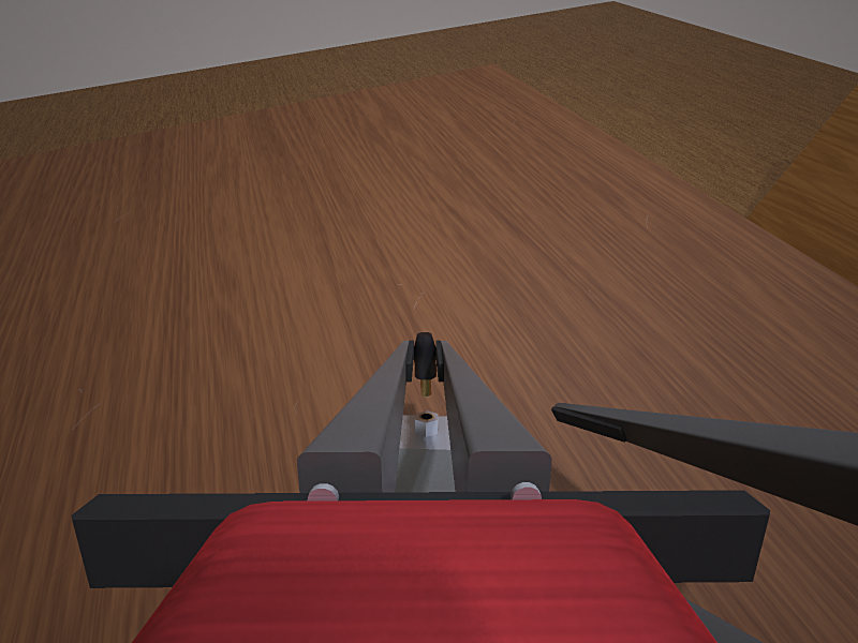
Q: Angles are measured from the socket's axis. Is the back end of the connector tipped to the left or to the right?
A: left
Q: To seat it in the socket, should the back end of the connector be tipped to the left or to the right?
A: right
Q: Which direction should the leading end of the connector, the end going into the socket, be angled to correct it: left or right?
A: left
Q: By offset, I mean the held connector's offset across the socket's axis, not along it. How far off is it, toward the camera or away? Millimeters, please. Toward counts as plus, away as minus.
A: -3.5 mm
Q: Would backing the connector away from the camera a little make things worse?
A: Yes
